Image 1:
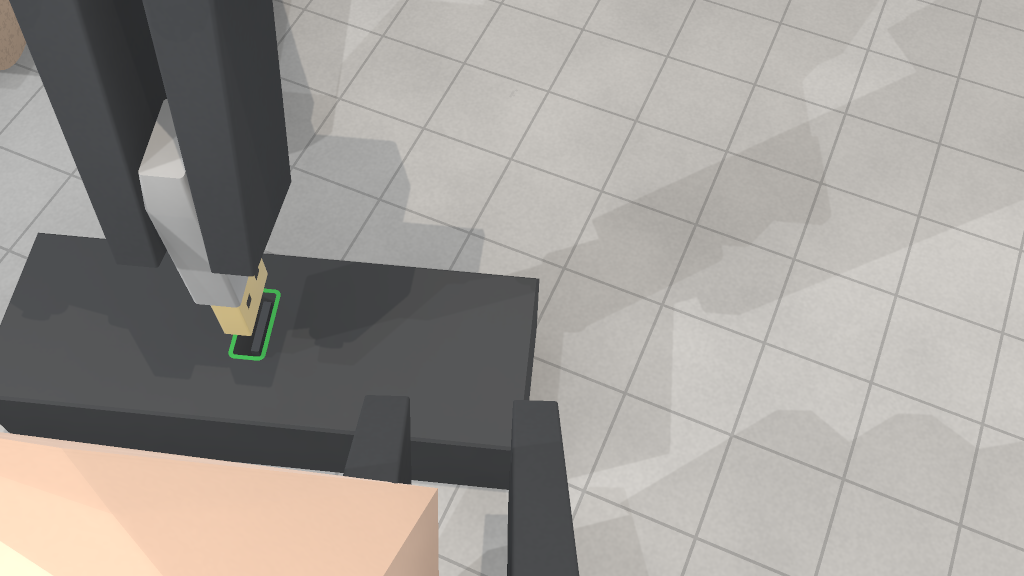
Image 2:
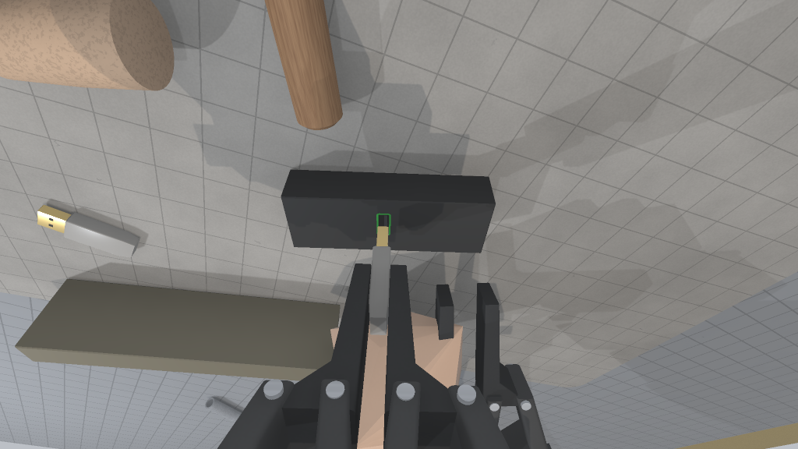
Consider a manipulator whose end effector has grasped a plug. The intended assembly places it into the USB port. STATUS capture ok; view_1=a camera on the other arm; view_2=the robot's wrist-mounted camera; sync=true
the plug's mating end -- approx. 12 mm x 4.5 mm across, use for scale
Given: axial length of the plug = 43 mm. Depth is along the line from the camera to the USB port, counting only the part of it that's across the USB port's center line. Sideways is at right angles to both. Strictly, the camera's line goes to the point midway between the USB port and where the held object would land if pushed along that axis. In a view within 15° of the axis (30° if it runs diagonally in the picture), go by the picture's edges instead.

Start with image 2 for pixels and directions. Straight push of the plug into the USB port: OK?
Yes. It's lined up and straight, so slide it straight in.
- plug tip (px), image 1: (246, 303)
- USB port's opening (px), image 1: (255, 323)
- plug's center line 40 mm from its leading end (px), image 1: (179, 151)
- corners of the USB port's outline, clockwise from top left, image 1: (249, 290), (277, 293), (260, 357), (232, 354)
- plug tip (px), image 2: (383, 235)
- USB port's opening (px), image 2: (383, 224)
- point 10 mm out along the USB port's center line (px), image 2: (382, 241)
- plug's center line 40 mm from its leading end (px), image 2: (378, 319)
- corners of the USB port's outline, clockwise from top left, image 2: (378, 214), (389, 214), (388, 234), (378, 233)
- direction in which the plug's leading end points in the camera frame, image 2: [0.01, -0.72, 0.69]
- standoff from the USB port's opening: 6.7 mm
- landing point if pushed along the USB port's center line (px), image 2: (383, 224)
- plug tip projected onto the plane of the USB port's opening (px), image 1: (255, 323)
